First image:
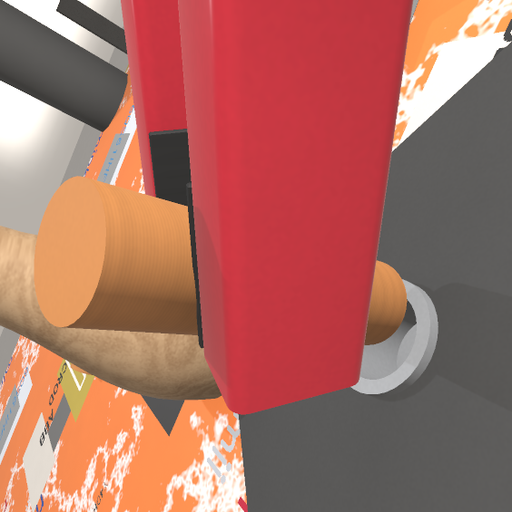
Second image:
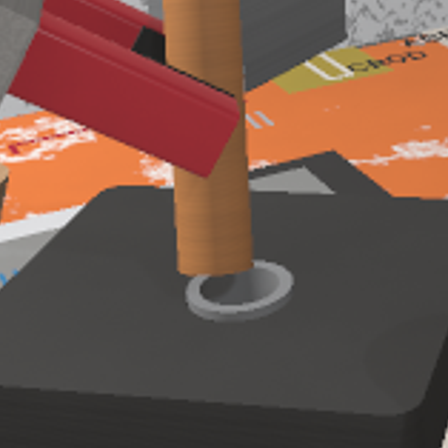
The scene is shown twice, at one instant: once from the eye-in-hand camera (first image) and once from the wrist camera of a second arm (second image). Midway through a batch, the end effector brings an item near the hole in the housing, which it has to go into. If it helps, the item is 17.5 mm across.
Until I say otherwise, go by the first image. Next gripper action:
Tilt the item's tail end 8° up in the image and 14° away from the camera, pivoting on its leading end. Move the item 5.3 mm down in the image. Then guide it straight in.
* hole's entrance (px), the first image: [378, 334]
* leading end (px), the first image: [367, 302]
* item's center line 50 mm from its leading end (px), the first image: [169, 269]
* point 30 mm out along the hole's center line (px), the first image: [269, 290]
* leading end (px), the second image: [216, 268]
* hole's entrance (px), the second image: [239, 285]
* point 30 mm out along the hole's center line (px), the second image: [226, 171]
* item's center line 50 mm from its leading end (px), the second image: [204, 57]
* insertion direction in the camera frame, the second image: [0.05, 0.92, 0.39]
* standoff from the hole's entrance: 6.4 mm
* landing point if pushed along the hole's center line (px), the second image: [219, 291]
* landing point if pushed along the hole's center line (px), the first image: [387, 311]
